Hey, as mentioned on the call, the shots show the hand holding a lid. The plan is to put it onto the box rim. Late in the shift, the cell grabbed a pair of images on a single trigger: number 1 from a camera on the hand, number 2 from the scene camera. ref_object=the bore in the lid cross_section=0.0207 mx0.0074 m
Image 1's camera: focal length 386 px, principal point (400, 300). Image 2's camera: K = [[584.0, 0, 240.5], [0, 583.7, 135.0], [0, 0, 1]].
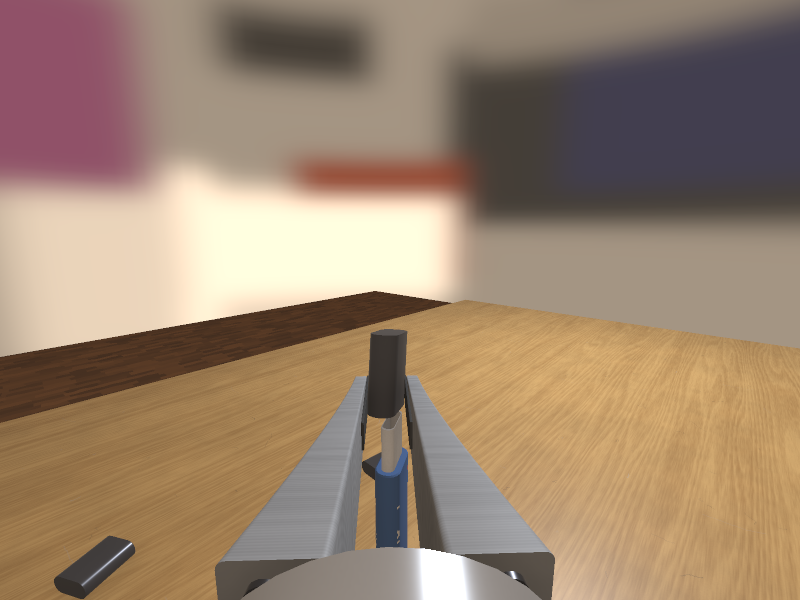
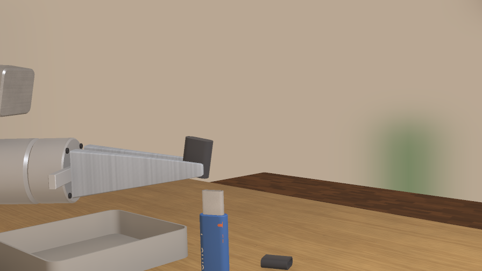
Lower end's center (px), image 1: (386, 409)
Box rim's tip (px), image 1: (391, 419)
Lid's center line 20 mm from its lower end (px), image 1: (388, 361)
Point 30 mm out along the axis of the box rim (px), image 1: (391, 358)
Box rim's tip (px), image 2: (212, 190)
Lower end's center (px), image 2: (194, 175)
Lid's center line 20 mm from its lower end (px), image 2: (197, 152)
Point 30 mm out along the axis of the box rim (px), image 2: (211, 156)
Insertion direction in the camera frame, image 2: [0.03, 0.99, 0.10]
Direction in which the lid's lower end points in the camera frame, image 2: [-0.13, 0.98, 0.16]
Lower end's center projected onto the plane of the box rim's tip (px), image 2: (195, 190)
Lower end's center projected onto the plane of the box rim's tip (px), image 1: (386, 437)

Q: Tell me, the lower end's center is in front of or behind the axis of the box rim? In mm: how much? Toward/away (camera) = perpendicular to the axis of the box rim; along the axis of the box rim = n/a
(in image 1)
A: 15 mm in front

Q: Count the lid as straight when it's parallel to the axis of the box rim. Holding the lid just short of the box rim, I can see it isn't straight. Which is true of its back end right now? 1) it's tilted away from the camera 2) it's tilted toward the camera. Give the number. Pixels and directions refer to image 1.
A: 1

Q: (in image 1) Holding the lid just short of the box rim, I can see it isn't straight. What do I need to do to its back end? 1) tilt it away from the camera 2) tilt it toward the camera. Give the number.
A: 2

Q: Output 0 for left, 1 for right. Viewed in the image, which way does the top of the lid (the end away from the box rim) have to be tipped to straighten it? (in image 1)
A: 0

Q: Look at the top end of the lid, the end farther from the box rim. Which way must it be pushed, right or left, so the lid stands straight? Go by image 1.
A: Left

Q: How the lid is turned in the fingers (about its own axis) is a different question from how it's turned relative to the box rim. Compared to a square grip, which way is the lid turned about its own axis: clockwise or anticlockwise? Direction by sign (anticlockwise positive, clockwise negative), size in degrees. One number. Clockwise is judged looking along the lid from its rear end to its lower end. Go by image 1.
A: -15.8

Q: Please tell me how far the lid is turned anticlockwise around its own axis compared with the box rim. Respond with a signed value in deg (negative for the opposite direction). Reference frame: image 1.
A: -0.2

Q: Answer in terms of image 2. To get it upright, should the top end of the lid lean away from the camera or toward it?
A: away

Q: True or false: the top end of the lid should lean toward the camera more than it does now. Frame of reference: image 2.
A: False
